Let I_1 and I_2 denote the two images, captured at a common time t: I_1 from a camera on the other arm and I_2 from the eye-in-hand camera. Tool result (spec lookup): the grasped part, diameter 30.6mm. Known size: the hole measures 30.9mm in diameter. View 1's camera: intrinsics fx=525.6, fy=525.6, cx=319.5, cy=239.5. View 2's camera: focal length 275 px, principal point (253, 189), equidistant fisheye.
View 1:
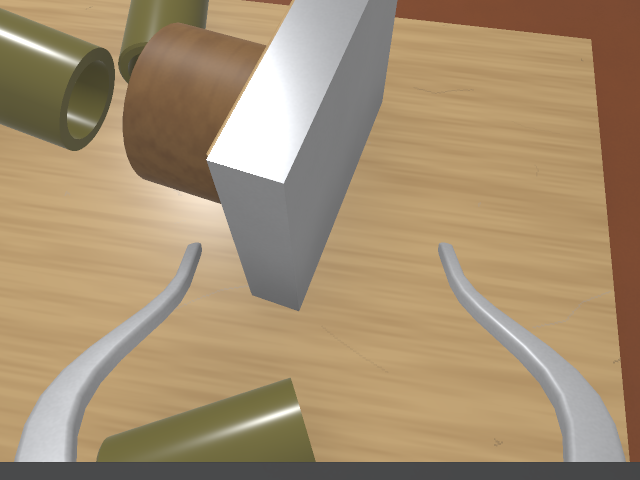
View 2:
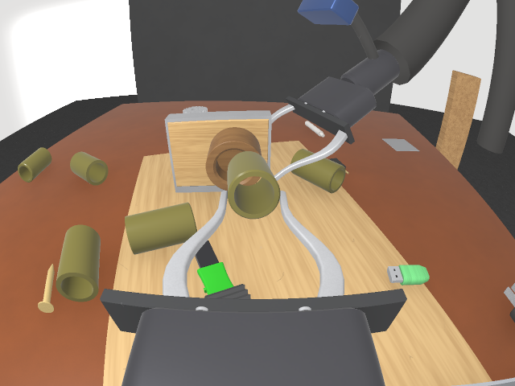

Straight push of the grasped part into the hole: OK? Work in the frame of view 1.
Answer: Not yet. Tilt the grasped part's rear end 5° down in the image and 12° farther from the camera, pivoting on its tip. Shift the grasped part 0.53 cm up in the image and 1.13 cm farther from the camera. Then push it straight in.

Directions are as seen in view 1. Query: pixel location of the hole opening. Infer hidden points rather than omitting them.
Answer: (169, 105)

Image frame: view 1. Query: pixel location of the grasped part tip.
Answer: (89, 100)

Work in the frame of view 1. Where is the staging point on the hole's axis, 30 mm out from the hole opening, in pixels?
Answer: (82, 79)

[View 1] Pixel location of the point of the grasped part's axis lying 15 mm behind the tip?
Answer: (38, 81)

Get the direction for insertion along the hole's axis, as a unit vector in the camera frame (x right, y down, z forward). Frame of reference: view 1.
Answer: [0.94, 0.30, -0.16]

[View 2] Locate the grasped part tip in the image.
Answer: (247, 171)

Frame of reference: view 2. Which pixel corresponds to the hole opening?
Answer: (234, 167)

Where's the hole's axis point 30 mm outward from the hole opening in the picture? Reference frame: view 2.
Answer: (233, 187)

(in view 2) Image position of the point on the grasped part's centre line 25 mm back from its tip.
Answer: (250, 181)

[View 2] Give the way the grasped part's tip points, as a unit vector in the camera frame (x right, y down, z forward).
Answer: [-0.09, -0.33, 0.94]

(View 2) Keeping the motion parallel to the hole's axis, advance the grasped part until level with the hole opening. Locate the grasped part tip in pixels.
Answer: (247, 160)

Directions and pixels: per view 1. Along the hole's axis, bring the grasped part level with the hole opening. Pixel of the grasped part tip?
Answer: (145, 117)
